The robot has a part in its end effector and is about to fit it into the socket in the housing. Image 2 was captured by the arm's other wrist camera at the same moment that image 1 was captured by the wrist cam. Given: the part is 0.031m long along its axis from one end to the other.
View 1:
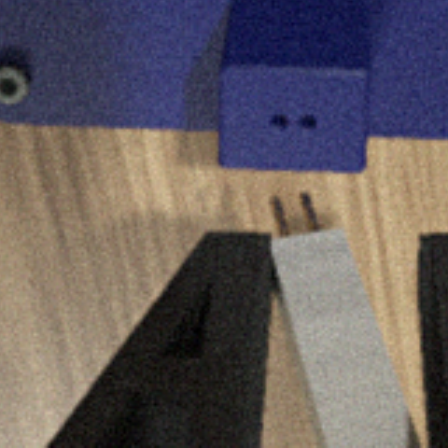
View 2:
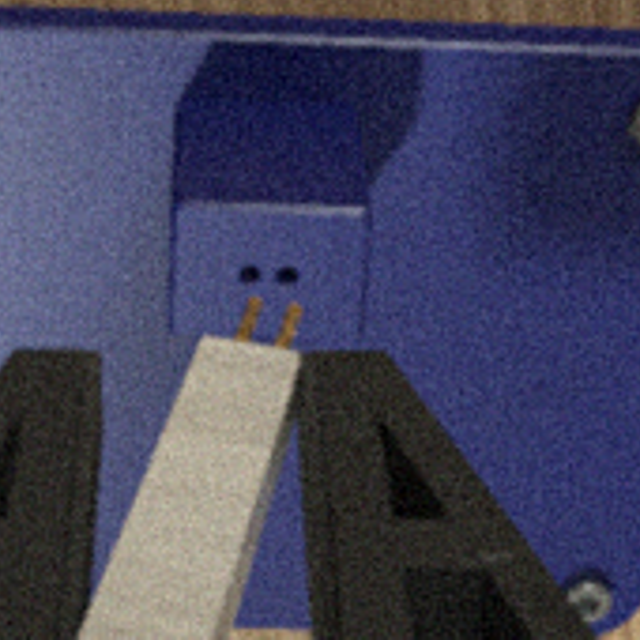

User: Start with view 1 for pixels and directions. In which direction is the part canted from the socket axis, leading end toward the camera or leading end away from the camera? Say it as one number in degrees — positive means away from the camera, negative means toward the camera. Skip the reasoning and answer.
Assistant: -2
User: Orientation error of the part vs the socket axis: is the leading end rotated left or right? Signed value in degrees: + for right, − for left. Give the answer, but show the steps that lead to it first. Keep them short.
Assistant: Leading end at (289, 198)
20 mm back along its center line: (348, 386)
If it were straight, that would be at (277, 382)
The difference has a component of 72.0 px right
At about 14.14 px/mm, that's 72.0 / 14.14 = 5.1 mm
Its rear end leans asin(5.1 / 20) = 15° that way, so its leading end points left
=> -15
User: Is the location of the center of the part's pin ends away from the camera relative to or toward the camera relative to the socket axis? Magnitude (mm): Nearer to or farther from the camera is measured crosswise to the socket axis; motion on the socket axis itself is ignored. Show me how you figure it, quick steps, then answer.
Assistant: View 1: leading end at (289, 198), socket at (293, 122)
View 2: leading end at (274, 306), socket at (268, 276)
Let g be the gap along the axis, d the offset away from view 1's camera, and s the offset to the right in view 1
s ≈ 0.1 mm
In view 1 it looks 6.2 mm out along the axis: 0.57 g + 0.82 d = 6.2
In view 2 it looks 1.8 mm out along the axis: 0.61 g - 0.79 d - 0.1 s = 1.8
Solving: g = 6.7 mm, d = 2.9 mm
=> 2.9 mm away
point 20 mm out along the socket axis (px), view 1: (282, 281)
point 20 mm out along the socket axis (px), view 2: (281, 501)
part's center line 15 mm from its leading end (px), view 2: (216, 467)
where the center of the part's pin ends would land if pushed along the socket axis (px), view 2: (271, 240)
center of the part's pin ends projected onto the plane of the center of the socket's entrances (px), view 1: (292, 150)
